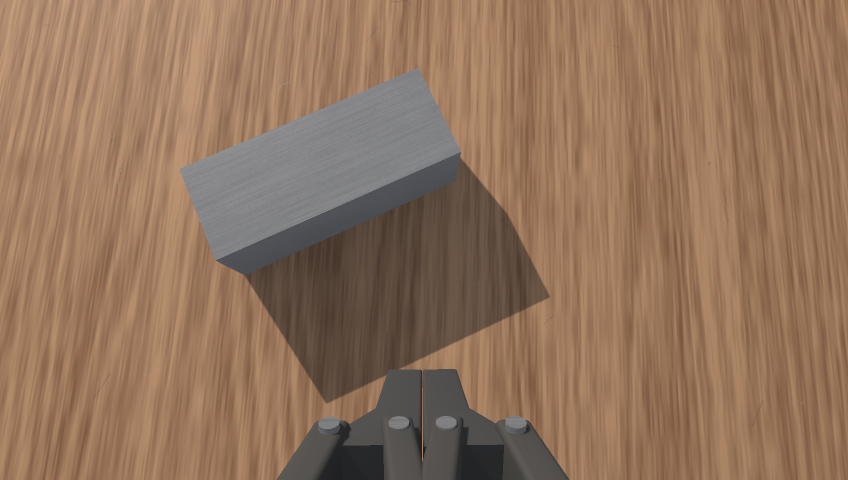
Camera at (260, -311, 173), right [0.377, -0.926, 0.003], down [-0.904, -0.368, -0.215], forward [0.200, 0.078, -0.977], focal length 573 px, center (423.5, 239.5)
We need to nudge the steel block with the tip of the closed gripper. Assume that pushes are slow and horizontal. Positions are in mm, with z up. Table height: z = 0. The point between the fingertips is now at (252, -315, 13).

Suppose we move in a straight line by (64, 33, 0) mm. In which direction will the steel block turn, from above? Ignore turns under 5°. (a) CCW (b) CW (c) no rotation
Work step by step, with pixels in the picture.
The push goes from (422, 399) to (400, 147).
In the picture, it goes mostly up.
The center of mass is at (328, 175).
The push's line passes right of the center of mass.
Pushing up, right of the center of mass, turns it counterclockwise.
Answer: a
